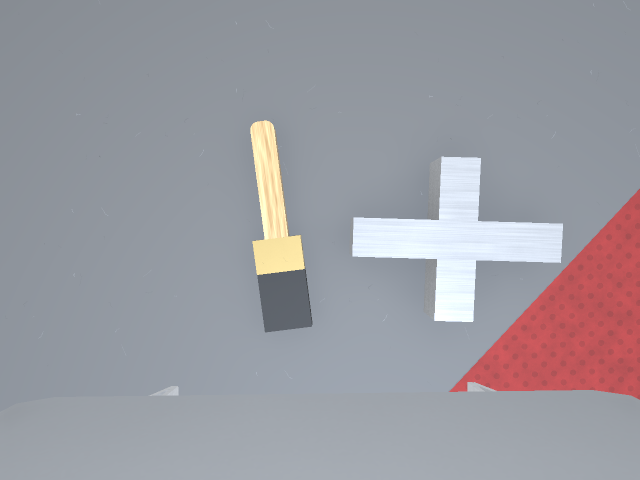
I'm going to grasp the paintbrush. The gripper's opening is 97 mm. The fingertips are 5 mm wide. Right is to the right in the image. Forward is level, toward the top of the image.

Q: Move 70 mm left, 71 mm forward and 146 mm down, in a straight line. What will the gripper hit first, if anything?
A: Nothing
